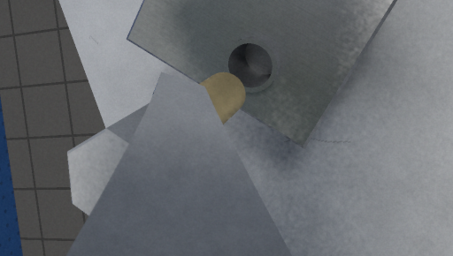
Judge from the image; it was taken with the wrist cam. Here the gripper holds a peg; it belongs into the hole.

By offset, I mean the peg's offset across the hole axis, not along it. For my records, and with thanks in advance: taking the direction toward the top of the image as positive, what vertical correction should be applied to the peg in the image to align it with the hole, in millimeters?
+4 mm
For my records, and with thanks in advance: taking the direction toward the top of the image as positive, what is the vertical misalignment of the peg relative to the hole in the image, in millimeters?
-4 mm
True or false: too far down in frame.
True
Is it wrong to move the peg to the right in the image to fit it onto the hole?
No
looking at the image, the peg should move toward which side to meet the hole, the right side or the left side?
the right side
